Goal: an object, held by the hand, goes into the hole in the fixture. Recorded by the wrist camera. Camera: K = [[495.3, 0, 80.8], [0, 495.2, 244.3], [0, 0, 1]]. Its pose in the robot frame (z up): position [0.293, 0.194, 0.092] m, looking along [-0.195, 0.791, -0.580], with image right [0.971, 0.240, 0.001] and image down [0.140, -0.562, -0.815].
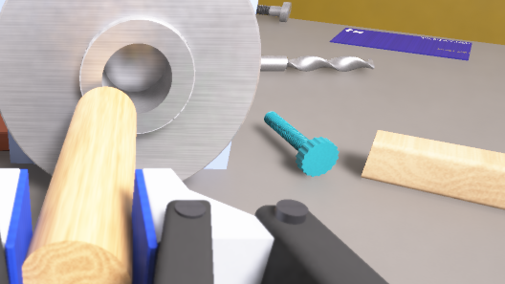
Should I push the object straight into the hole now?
Not yet. Swing the object's back end 2° right, pivoting on its tip. Shift the object 9.4 mm right and 10.0 mm towards the camera. Then guide it straight in.

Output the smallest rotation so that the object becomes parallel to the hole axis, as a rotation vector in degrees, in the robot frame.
[2, 0, 2]

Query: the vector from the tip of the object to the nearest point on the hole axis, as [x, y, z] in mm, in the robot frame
[8.8, 1.6, 10.5]
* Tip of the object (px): (105, 117)
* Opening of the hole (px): (136, 80)
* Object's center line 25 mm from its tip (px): (99, 150)
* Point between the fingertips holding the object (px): (81, 219)
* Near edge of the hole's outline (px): (137, 43)
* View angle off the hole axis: 17°
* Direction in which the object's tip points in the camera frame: [0.10, -0.55, 0.83]
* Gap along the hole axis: 3.2 mm
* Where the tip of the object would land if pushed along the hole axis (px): (105, 114)
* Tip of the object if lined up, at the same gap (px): (137, 83)
